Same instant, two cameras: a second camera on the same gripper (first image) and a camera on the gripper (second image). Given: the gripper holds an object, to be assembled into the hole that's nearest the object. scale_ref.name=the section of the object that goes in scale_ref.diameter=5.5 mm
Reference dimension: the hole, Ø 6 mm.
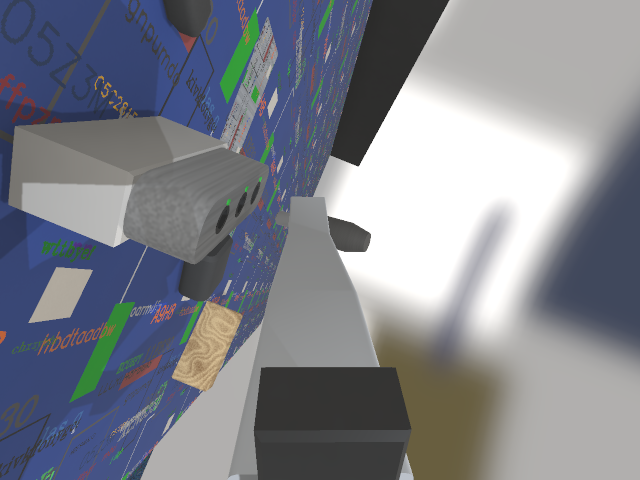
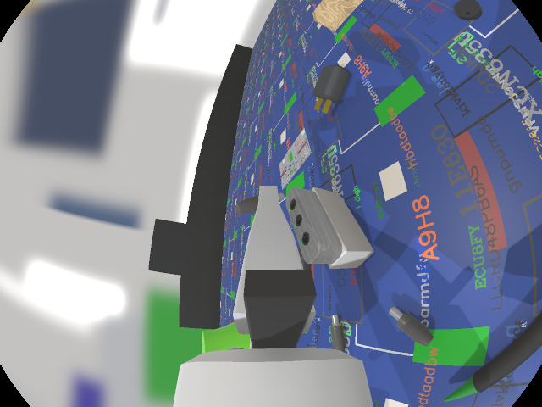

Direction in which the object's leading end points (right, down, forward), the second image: [0.86, -0.24, 0.45]
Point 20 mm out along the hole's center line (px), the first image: (304, 212)
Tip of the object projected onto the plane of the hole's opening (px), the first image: (251, 206)
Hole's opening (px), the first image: (255, 193)
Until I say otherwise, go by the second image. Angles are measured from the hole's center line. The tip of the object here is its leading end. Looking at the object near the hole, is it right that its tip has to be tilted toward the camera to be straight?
Yes
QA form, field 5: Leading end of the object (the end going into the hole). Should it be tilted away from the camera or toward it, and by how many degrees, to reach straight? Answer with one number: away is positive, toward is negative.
-9°
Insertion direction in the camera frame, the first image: [-0.93, -0.37, 0.01]
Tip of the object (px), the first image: (277, 217)
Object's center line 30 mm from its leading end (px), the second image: (247, 205)
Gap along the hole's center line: 11 mm
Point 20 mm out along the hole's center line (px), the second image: (269, 200)
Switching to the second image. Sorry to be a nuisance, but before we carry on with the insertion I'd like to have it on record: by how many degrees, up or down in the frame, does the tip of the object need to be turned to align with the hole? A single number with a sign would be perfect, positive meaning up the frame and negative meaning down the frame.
-22°
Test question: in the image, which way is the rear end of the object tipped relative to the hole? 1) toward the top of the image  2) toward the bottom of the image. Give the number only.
2
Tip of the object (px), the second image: (283, 196)
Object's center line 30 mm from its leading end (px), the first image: (349, 237)
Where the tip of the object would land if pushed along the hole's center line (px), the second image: (295, 198)
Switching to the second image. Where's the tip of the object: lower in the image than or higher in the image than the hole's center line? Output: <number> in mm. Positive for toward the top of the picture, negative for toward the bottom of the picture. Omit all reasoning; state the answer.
5
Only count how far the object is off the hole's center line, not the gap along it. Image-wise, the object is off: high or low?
High
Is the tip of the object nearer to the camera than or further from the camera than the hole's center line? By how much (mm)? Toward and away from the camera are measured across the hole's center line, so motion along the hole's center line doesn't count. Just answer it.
Nearer, 3 mm
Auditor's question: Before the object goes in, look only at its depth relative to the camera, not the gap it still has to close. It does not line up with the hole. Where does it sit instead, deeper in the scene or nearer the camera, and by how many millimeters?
Nearer the camera, 3 mm
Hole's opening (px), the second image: (292, 204)
